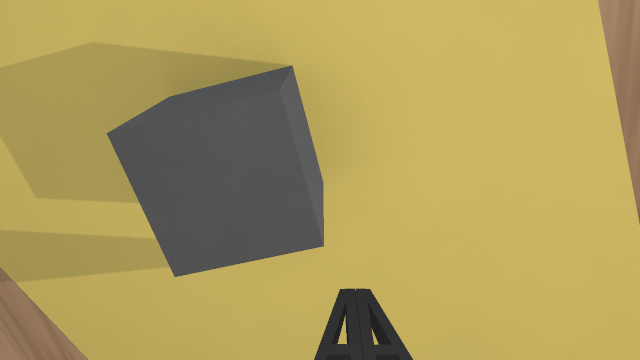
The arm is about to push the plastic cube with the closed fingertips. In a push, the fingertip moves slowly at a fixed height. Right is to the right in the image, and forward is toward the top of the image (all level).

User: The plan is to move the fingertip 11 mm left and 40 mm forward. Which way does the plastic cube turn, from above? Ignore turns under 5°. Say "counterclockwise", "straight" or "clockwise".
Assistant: counterclockwise
